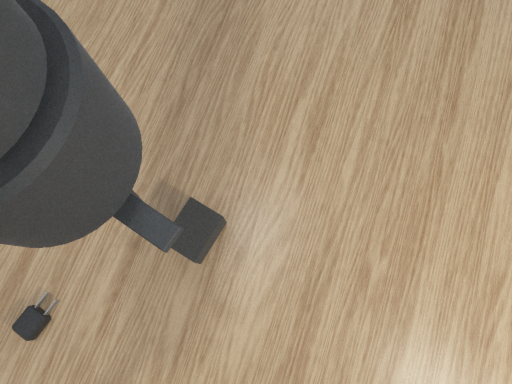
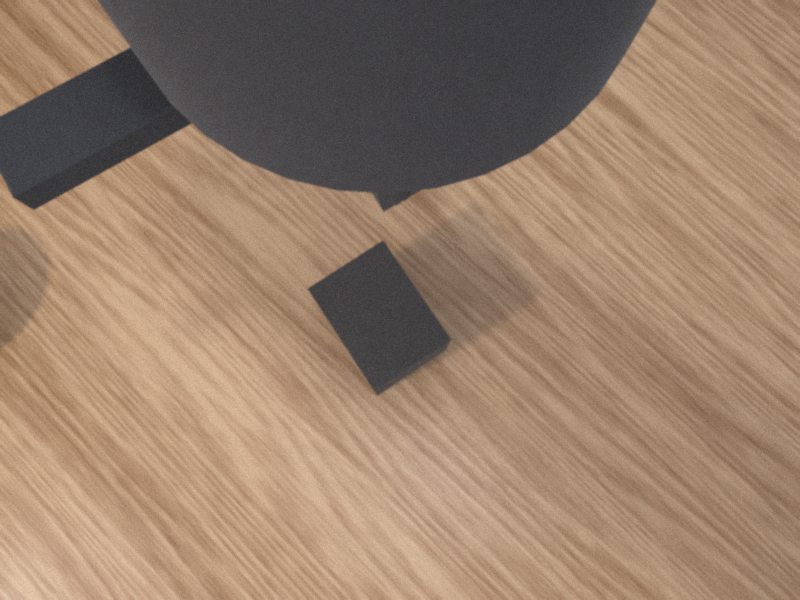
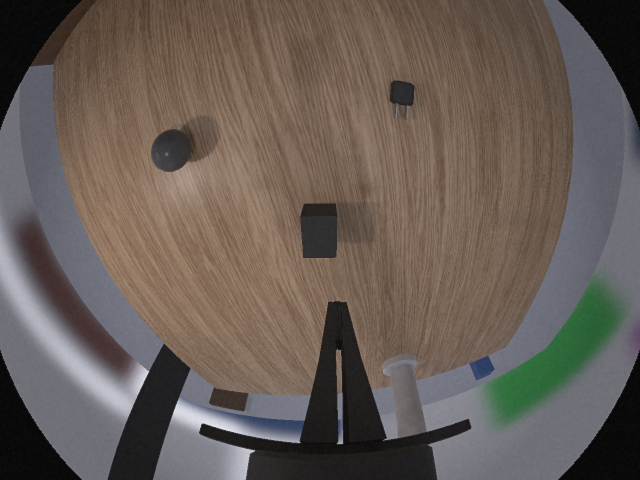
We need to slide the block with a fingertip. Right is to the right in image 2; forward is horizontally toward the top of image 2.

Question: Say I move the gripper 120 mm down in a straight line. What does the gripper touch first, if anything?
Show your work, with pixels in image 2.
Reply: Path of the gripper's tip: (392, 187) to (396, 283)
Height above the table: 150 mm to 30 mm
After 110 mm, a finger hits the block at (393, 266).
Answer: The block
